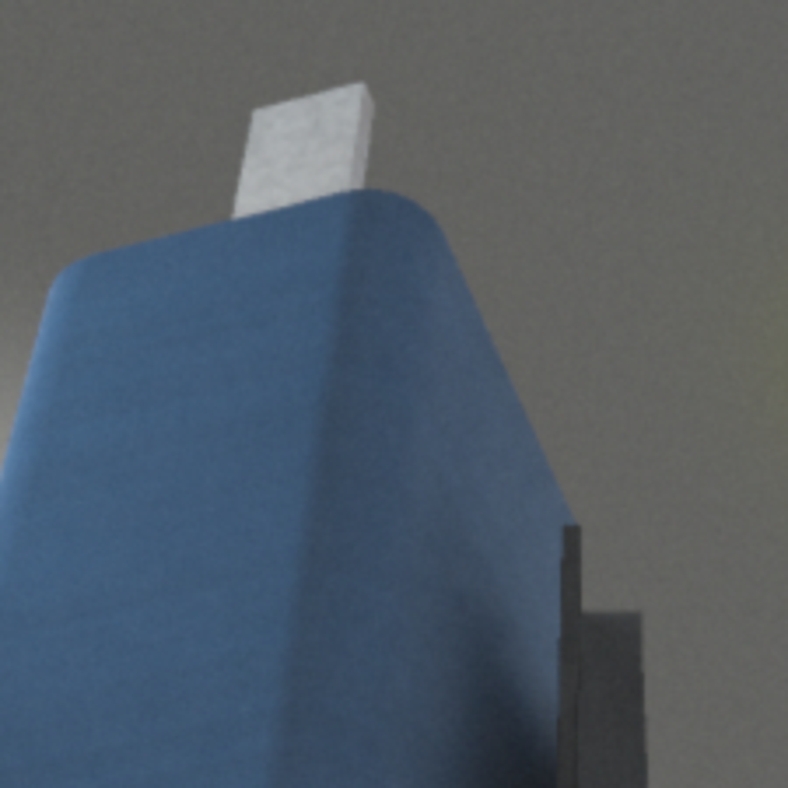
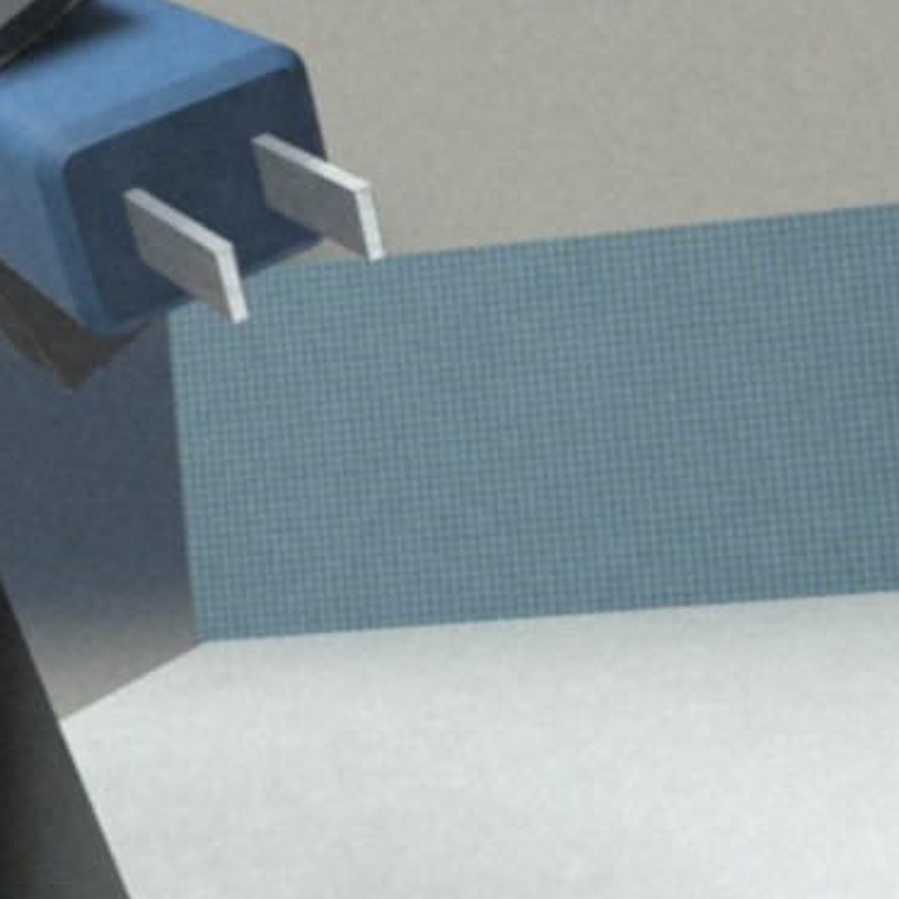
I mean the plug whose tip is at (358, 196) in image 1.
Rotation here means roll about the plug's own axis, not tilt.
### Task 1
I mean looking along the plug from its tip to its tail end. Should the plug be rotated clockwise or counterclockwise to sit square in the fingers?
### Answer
counterclockwise

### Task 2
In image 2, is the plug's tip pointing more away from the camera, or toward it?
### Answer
toward

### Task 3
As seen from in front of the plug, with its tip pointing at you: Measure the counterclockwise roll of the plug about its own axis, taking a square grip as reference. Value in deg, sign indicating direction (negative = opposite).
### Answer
-18
